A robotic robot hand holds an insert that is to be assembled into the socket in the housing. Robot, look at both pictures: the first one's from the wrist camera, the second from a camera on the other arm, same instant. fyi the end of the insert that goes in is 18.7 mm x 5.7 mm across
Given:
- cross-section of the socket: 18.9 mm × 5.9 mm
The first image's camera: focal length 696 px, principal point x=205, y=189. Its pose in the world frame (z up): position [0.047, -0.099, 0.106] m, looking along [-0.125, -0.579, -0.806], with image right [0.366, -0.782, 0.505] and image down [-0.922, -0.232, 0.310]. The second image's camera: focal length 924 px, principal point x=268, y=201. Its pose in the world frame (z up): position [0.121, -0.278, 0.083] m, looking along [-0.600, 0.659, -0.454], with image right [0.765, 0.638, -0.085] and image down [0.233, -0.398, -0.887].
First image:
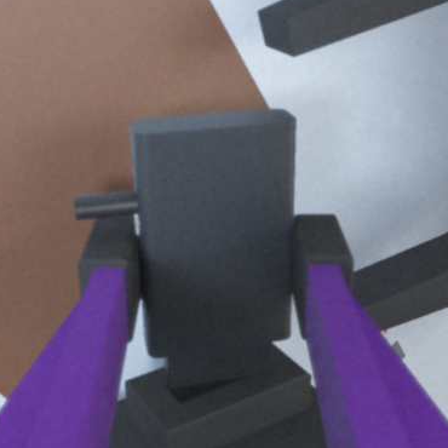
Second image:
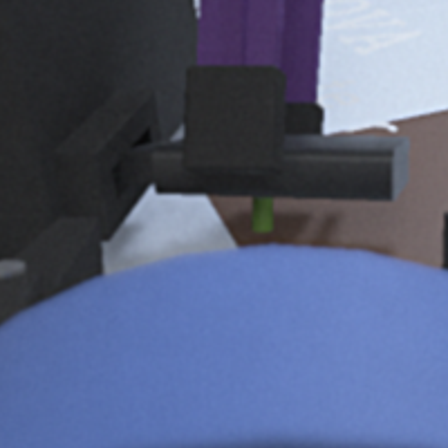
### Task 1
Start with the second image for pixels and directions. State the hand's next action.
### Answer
Roll the insert 18.3 degrees counterclockwise, as seen from its back end. Then push it straight in.
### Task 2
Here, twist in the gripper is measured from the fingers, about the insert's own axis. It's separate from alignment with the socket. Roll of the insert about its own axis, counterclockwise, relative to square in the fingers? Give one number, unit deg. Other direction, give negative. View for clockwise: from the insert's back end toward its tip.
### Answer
12.7
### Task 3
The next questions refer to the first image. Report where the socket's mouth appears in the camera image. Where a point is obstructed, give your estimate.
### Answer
x=218, y=376
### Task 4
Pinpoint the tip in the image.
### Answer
x=218, y=371
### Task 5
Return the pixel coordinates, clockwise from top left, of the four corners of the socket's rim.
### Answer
x=164, y=385, x=252, y=351, x=270, y=367, x=179, y=403
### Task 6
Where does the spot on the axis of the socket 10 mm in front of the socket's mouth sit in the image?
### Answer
x=217, y=329
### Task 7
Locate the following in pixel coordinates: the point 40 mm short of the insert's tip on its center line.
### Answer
x=213, y=161
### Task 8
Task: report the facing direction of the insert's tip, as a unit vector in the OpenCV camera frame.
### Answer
[0.02, 0.93, 0.37]
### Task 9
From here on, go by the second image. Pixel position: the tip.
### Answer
x=139, y=161
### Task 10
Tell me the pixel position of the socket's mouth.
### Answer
x=134, y=161
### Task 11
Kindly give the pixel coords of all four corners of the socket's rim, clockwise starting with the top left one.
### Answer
x=149, y=125, x=154, y=154, x=117, y=200, x=111, y=169
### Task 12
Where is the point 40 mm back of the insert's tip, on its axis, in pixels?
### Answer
x=361, y=166
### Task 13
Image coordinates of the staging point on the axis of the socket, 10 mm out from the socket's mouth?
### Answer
x=186, y=162
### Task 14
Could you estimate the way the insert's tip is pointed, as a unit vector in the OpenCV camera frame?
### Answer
[-0.97, -0.03, 0.24]
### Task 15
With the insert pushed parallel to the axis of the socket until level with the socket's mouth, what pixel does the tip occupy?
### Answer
x=134, y=161
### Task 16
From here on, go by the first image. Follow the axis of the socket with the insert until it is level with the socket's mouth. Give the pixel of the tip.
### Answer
x=218, y=376
